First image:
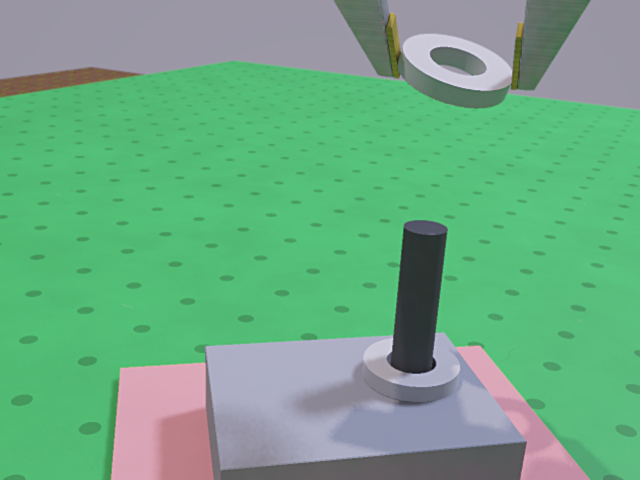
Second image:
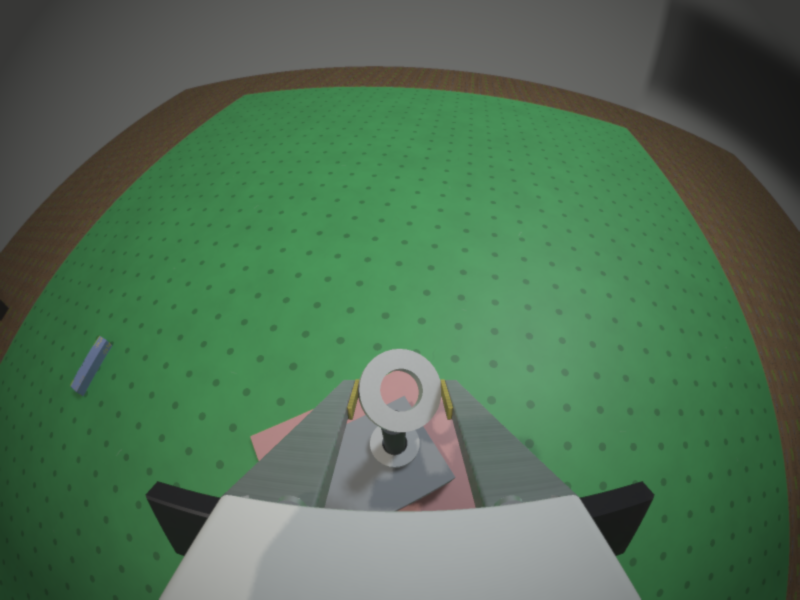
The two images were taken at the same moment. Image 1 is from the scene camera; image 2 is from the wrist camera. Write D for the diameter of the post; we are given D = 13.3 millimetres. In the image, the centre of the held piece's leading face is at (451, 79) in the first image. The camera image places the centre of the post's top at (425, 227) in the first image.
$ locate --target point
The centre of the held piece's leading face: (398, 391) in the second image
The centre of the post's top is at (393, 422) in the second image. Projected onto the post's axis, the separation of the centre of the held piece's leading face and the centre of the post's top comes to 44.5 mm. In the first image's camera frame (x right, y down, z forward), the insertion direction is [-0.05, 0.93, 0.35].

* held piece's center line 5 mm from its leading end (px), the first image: (457, 62)
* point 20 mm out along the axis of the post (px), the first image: (432, 162)
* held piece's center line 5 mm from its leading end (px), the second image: (401, 390)
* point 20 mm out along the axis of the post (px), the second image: (392, 409)
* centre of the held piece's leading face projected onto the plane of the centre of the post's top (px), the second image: (399, 424)
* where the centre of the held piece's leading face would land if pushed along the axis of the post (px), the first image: (434, 230)
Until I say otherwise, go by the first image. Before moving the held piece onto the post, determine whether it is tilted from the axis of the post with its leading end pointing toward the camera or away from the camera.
away
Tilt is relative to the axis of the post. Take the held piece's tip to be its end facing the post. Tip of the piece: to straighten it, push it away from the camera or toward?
Toward
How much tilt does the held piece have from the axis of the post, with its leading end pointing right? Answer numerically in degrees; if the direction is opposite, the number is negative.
-12
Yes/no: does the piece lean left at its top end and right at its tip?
no
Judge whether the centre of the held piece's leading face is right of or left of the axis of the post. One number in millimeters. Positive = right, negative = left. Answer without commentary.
2.8
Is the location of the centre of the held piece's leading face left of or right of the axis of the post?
right
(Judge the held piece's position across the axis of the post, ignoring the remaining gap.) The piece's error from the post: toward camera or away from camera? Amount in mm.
Toward camera, 1.8 mm.
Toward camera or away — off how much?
1.8 mm toward the camera.
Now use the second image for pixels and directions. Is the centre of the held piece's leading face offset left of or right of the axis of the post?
right
